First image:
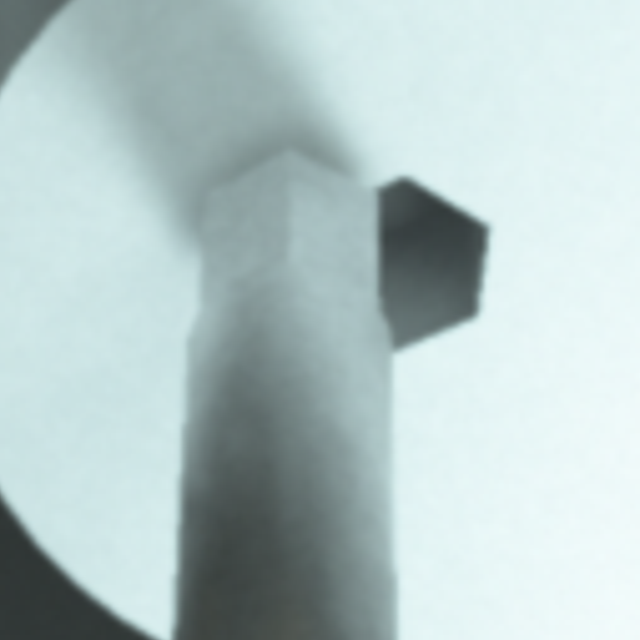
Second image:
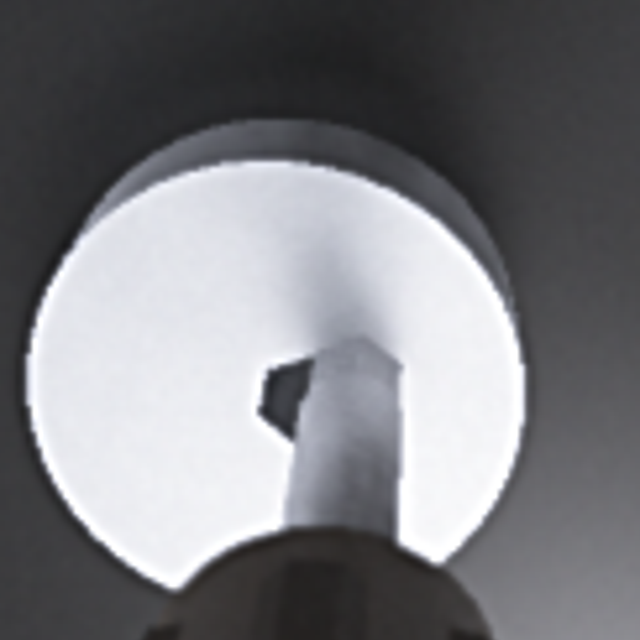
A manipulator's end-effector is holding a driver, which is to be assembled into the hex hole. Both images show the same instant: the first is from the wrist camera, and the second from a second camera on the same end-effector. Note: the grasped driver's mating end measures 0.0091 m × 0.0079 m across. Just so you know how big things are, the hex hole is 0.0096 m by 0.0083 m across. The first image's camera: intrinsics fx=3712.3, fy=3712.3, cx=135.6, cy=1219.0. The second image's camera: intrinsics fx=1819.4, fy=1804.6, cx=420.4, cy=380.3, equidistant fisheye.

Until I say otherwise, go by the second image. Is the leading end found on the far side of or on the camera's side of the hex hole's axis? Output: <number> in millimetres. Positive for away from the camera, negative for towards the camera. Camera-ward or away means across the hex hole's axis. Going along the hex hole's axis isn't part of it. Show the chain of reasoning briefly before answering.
The second image: leading end at [356, 378], hex hole at [305, 401]
The first image: leading end at [291, 231], hex hole at [395, 267]
Let g be the gap along the axis, d the offset away from the second image's camera, and s the offset to the right in the second image
s ≈ 4.3 mm
In the second image it looks -2.8 mm out along the axis: 0.42 g + 0.91 d - 0.03 s = -2.8
In the first image it looks -2.0 mm out along the axis: 0.52 g - 0.37 d - 0.77 s = -2.0
Solving: g = 0.3 mm, d = -3.1 mm
=> -3.1
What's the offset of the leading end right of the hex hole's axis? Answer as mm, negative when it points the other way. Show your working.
Leading end at [356, 378], hex hole at [305, 401]
Gap along the axis ≈ 0.3 mm
Pushed straight in, it lands at [356, 377]
Its miss has a component of 47.2 px right
Scale that way ≈ 11.02 px/mm
Offset = 47.2 / 11.02 = 4.3 mm
=> 4.3
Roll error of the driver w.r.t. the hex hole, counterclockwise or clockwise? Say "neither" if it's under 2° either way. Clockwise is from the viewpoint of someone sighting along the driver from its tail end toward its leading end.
counterclockwise
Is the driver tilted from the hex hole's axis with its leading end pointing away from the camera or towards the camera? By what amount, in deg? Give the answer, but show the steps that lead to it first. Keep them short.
If it were straight, the driver would be seen about 24° from end-on
It's seen about 22° from end-on
Its tail end leans 24 - 22 = 2° towards the camera, so its leading end points away from the camera
=> 2° away
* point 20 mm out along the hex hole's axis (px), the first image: [411, 520]
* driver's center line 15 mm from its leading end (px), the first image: [288, 420]
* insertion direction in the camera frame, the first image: [0.02, -0.72, 0.70]
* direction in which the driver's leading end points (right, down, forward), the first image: [0.04, -0.72, 0.69]
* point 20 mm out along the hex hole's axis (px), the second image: [288, 501]
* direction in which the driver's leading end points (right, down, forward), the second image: [0.01, -0.38, 0.93]
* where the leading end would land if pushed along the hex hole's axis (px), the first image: [291, 228]
